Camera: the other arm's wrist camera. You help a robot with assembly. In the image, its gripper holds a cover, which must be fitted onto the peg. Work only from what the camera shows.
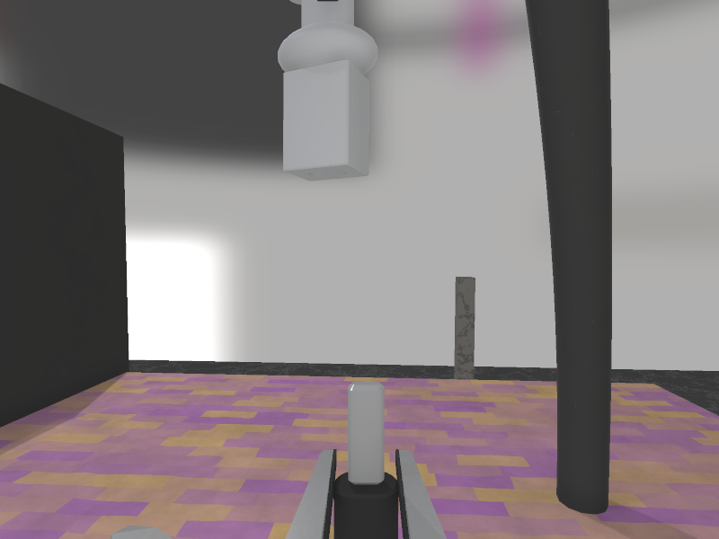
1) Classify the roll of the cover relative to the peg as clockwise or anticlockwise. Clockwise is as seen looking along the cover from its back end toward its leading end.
Clockwise
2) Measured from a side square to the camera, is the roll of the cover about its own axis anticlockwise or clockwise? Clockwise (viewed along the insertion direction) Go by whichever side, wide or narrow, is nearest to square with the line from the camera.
Clockwise
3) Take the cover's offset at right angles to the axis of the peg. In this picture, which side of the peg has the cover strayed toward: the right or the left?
It has strayed toward the left.
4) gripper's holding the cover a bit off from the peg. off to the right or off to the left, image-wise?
to the left
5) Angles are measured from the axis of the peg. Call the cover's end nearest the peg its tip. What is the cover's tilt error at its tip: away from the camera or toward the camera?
The tip is off by 3.7° toward the camera.
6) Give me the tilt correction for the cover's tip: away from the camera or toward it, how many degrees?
Away from the camera, 3.7°
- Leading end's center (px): (326,173)
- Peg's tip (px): (366,383)
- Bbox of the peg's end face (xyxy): [352, 381, 379, 384]
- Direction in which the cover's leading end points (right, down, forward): [0.00, 1.00, 0.01]
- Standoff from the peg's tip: 46.9 mm
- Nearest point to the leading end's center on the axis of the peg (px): (366,172)
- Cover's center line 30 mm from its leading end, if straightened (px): (325,31)
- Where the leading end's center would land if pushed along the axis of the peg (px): (328,381)
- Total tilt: 3.7°
